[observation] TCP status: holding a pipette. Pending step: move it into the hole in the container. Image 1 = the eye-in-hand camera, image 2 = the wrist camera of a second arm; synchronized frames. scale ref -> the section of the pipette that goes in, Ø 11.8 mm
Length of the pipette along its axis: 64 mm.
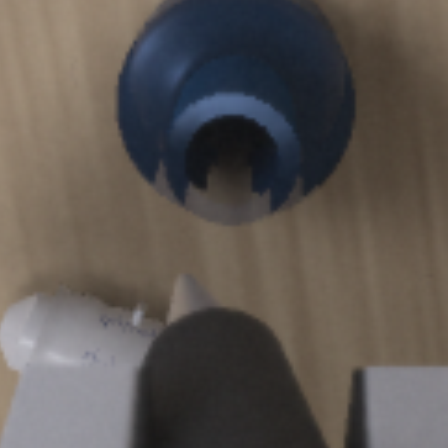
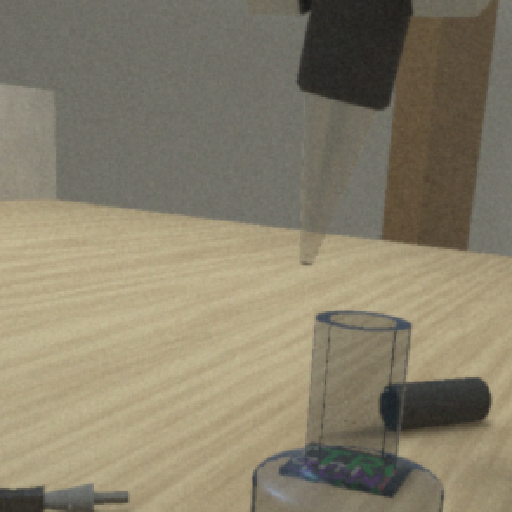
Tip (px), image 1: (185, 282)
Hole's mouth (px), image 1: (231, 160)
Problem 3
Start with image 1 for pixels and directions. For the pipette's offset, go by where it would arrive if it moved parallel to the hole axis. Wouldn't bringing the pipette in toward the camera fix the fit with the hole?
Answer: Yes
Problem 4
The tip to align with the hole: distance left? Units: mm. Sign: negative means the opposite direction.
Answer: -3.9
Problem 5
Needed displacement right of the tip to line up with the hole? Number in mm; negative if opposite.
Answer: 3.9
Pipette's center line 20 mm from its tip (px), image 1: (204, 346)
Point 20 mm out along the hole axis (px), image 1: (228, 206)
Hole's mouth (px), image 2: (363, 320)
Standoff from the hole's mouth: 10.7 mm
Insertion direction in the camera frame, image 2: [-0.09, 0.95, 0.31]
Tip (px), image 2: (305, 263)
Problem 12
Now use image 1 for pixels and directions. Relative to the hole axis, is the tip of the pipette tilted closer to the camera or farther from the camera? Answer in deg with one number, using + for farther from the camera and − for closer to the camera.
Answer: 2
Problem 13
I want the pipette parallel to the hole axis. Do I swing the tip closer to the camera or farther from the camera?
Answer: Closer
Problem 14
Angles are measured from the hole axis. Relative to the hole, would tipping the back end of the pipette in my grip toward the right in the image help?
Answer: No
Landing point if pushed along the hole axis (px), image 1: (190, 253)
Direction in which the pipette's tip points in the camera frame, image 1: [-0.19, -0.23, 0.95]
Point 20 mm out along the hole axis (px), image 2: (373, 210)
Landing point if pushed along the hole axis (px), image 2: (301, 324)
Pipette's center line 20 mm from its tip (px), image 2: (331, 145)
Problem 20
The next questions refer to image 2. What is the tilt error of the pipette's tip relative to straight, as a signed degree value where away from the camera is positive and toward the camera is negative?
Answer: +4°
